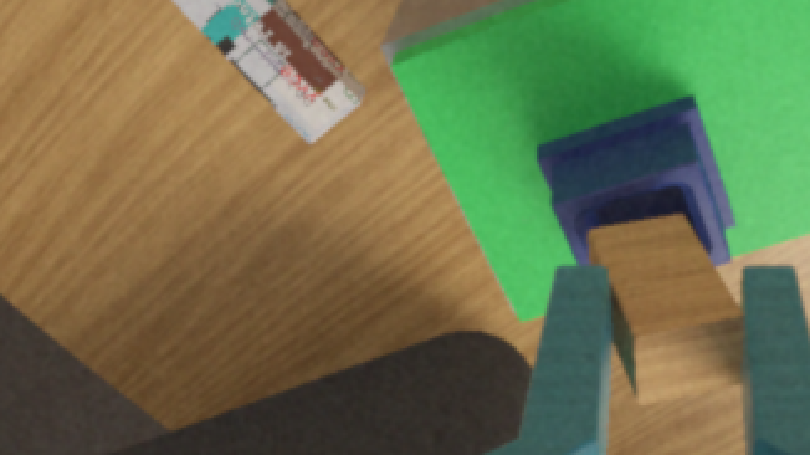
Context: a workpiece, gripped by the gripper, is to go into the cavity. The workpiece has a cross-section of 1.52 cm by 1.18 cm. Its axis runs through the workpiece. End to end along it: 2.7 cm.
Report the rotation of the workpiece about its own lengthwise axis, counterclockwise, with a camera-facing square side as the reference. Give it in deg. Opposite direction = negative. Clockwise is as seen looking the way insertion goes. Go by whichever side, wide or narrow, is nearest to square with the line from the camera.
-20.2
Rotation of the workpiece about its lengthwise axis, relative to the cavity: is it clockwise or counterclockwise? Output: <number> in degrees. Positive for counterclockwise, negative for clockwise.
-16.9
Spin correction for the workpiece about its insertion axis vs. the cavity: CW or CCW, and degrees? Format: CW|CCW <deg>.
CCW 16.9
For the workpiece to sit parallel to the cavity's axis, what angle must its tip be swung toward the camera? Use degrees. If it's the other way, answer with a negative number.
+1.0
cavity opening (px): [644, 236]
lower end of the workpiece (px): [637, 254]
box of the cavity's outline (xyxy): [582, 188, 704, 281]
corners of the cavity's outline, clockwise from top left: [582, 219], [680, 188], [704, 252], [609, 281]
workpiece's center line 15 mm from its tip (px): [665, 309]
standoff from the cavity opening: 4.5 mm
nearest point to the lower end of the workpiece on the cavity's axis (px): [646, 252]
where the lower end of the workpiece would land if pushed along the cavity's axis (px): [636, 238]
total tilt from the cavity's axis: 11.9 degrees
